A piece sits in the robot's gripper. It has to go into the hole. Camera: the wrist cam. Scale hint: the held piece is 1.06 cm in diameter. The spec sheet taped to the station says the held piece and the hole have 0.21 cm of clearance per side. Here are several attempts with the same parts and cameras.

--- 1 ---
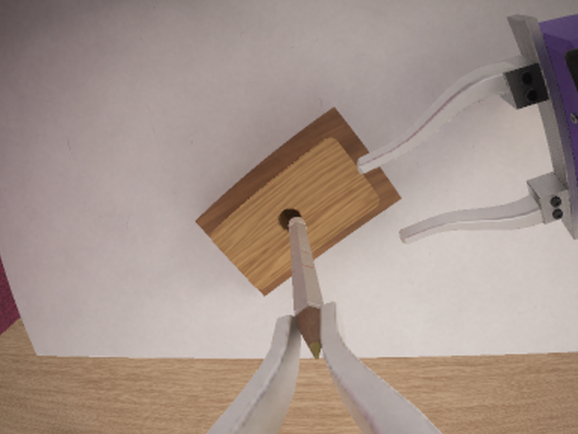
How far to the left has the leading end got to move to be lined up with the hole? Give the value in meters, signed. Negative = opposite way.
0.005
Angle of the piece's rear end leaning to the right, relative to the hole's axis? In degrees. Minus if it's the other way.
5
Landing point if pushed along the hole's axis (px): [297, 222]

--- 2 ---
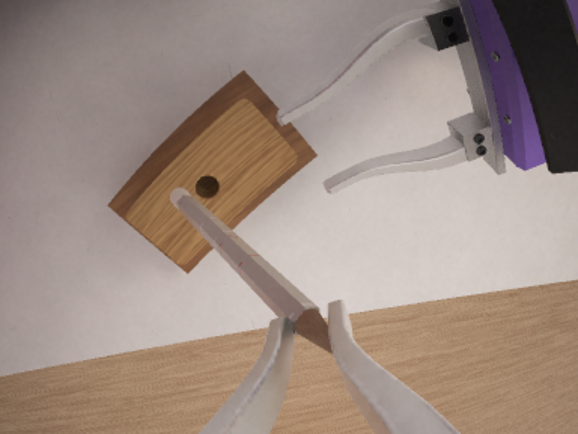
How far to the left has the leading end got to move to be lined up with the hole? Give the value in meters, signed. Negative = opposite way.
-0.016
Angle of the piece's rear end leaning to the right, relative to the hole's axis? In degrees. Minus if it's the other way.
20
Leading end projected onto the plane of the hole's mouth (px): [181, 189]

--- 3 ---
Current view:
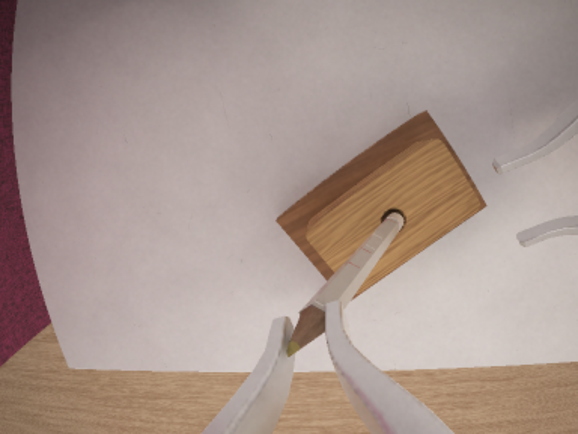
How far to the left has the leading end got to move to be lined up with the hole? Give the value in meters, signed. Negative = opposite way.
0.001
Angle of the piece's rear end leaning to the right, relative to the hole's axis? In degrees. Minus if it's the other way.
-21
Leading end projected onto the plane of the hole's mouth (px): [394, 220]

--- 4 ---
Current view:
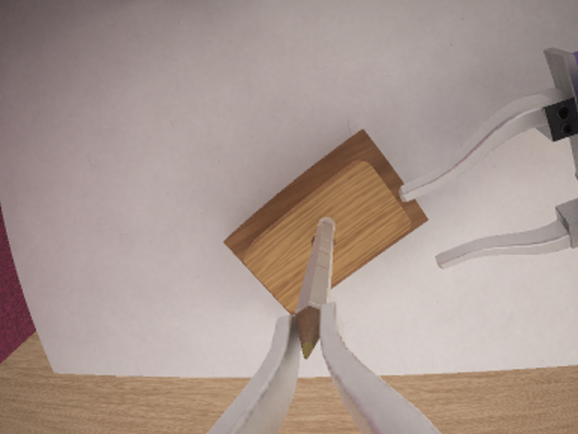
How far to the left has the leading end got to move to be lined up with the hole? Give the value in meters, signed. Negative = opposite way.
0.002
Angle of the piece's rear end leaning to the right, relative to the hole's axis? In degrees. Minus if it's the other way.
-3
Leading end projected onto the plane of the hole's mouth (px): [326, 223]

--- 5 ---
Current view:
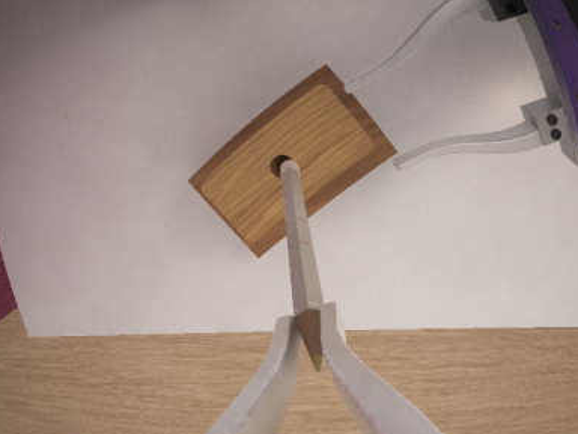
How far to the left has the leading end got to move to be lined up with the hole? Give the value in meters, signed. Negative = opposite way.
0.006
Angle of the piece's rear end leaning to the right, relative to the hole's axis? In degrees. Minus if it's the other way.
7
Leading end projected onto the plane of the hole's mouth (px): [291, 166]

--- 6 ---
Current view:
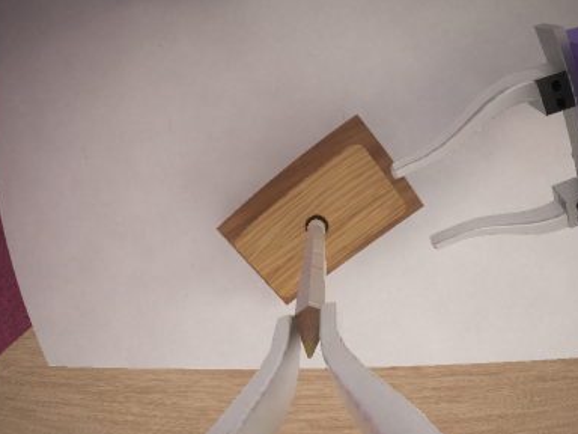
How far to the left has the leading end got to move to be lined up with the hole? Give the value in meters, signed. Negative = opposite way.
0.000
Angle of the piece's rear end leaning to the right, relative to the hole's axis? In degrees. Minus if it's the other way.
0
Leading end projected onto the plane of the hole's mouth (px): [316, 226]
